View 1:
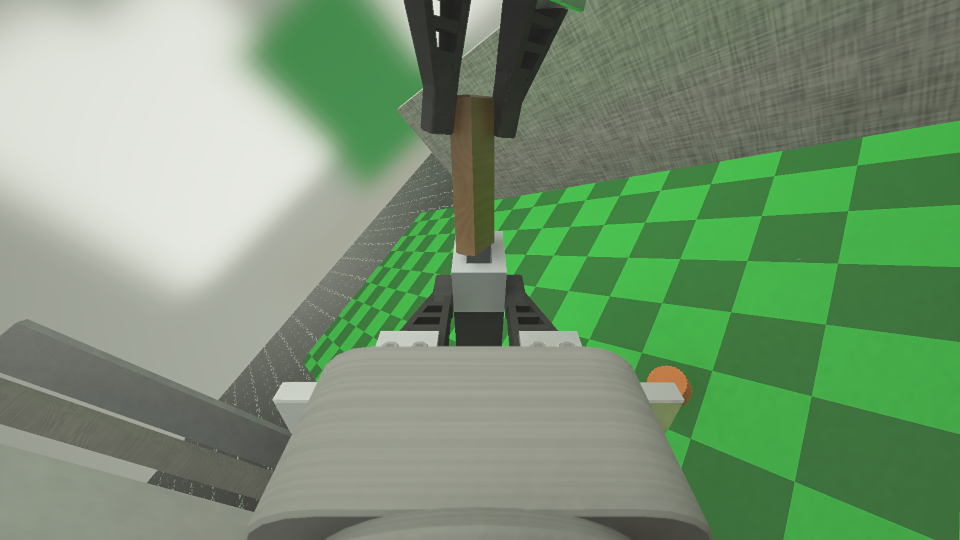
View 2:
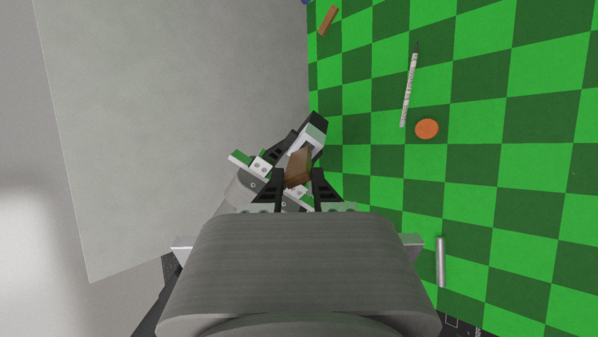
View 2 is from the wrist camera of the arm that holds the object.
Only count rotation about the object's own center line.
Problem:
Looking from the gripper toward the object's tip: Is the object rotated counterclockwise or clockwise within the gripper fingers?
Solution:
Counterclockwise
